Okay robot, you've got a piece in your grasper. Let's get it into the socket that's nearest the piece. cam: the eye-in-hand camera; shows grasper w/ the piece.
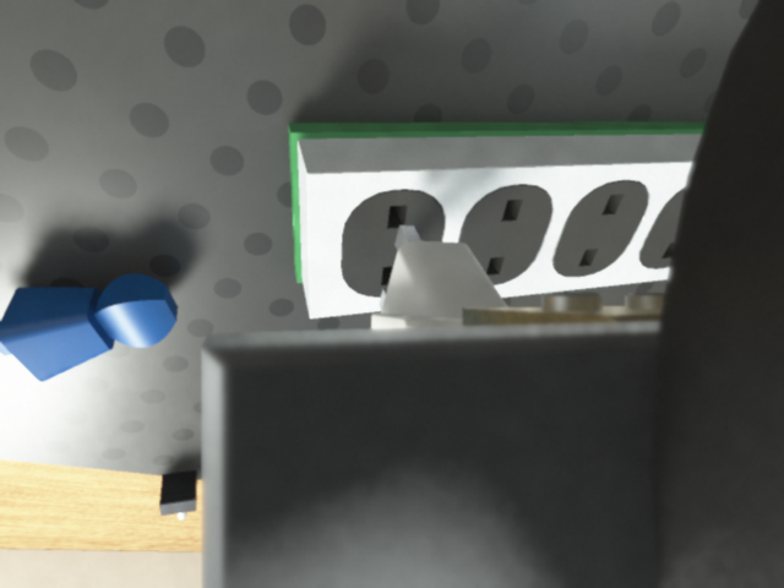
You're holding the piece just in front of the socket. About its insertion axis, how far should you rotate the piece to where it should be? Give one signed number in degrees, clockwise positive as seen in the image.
-7°
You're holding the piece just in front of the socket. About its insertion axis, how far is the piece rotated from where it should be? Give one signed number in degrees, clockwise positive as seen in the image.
+7°
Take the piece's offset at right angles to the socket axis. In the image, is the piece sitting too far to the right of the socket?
No
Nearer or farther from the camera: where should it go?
farther
